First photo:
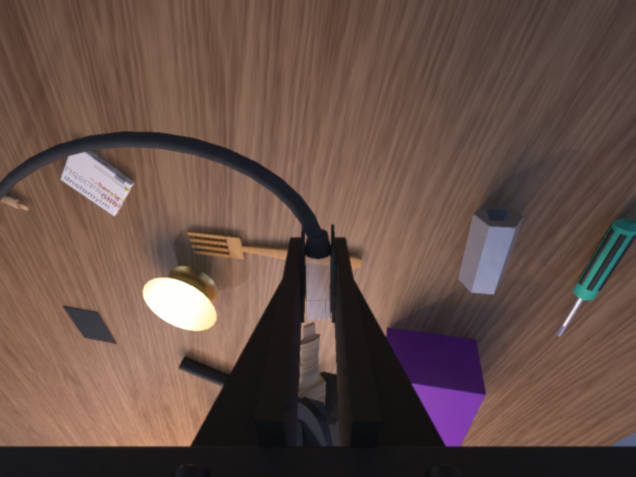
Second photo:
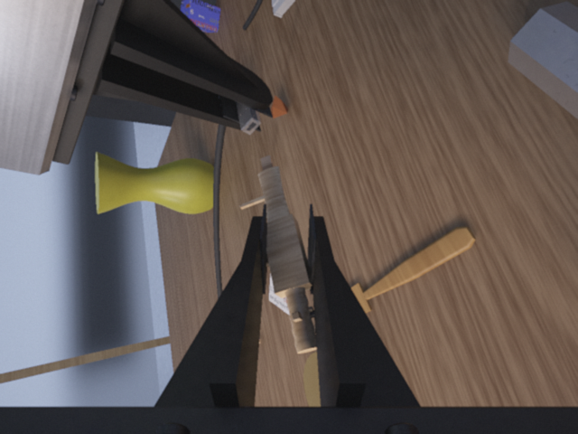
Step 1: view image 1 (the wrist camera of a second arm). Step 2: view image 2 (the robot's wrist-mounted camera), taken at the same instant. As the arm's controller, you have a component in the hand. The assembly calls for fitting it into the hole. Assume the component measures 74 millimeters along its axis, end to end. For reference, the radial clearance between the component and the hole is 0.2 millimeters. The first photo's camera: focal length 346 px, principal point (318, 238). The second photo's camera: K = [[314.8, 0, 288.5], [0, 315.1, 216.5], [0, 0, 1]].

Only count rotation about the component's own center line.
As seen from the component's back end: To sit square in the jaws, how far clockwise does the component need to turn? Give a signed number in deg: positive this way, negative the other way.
20
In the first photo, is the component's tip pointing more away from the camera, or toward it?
Toward
